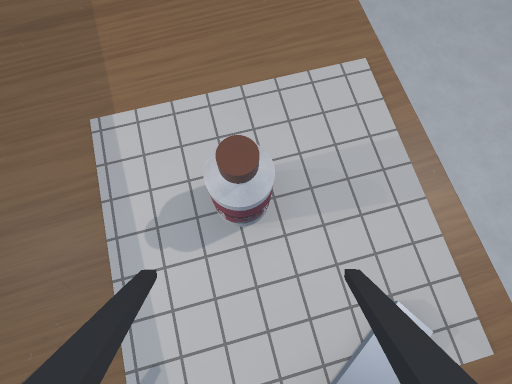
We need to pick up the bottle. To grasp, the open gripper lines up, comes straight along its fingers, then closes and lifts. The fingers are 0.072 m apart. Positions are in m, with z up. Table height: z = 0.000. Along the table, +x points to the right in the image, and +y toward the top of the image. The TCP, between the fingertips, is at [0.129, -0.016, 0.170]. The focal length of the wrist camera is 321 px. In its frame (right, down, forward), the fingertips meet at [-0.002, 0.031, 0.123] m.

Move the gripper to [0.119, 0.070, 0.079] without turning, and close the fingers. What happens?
It's held firmly, and lifts cleanly.
